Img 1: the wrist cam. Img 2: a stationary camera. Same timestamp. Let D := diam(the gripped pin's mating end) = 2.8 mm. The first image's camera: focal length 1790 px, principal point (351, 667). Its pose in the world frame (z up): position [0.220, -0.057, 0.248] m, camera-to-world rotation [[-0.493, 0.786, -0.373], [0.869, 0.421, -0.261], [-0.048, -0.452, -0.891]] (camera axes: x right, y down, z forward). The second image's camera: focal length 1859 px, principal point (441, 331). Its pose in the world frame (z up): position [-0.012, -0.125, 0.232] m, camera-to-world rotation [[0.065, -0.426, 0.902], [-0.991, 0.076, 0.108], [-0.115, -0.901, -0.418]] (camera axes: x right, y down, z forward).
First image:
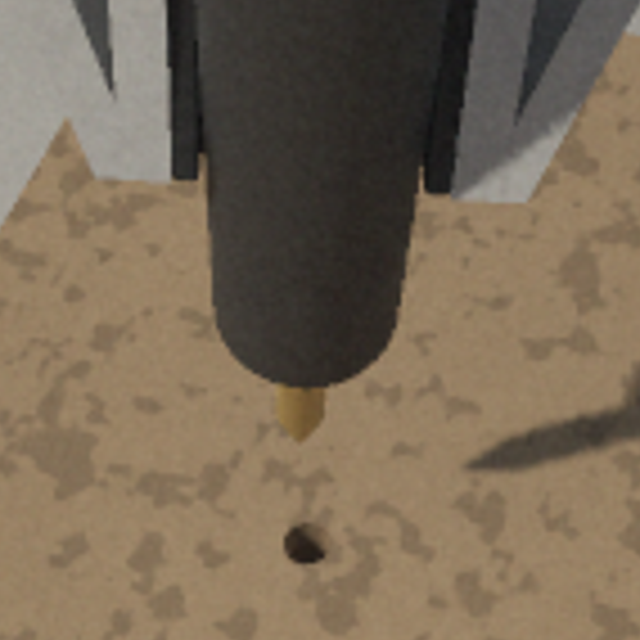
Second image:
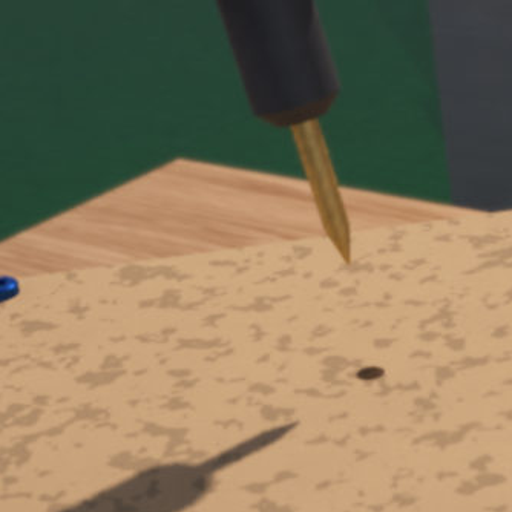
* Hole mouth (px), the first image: (306, 543)
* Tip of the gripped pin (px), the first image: (299, 439)
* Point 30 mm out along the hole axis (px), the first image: (267, 254)
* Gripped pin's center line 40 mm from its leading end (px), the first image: (318, 53)
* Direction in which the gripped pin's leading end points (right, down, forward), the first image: [-0.05, 0.26, 0.96]
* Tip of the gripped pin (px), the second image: (348, 263)
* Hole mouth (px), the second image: (370, 373)
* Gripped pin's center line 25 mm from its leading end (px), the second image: (277, 39)
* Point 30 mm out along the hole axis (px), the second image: (332, 114)
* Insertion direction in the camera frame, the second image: [0.11, 0.90, 0.42]
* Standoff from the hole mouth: 13.1 mm
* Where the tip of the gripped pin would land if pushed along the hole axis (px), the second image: (365, 373)
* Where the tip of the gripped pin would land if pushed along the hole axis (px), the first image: (313, 549)

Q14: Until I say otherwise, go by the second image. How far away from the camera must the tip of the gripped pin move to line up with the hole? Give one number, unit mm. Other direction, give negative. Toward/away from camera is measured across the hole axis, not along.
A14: -0.2

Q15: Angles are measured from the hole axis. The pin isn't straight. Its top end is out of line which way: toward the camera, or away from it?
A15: away

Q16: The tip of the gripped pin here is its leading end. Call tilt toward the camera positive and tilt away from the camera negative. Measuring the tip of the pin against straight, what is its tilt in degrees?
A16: +9°

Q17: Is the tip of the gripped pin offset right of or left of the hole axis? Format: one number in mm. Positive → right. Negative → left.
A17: -0.6

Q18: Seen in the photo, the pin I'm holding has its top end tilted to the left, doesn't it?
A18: Yes

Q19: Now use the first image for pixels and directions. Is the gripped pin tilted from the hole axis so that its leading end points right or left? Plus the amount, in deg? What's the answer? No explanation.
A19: Left, 4°

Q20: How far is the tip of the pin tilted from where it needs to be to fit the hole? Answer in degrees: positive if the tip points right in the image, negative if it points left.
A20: -4°

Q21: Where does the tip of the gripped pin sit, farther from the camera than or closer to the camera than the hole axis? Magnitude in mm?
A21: Closer, 0.5 mm
